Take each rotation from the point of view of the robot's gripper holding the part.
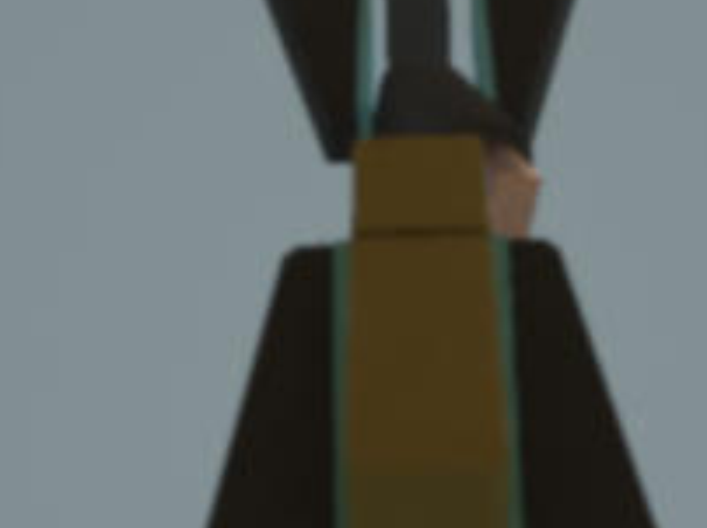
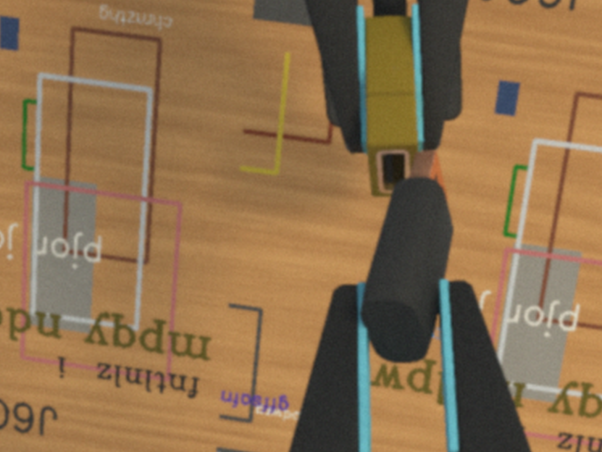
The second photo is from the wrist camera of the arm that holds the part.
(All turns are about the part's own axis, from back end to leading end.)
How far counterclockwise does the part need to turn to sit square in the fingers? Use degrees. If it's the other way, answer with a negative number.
-13

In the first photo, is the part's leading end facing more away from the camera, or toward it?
toward

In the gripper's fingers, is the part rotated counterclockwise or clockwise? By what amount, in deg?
13 degrees counterclockwise
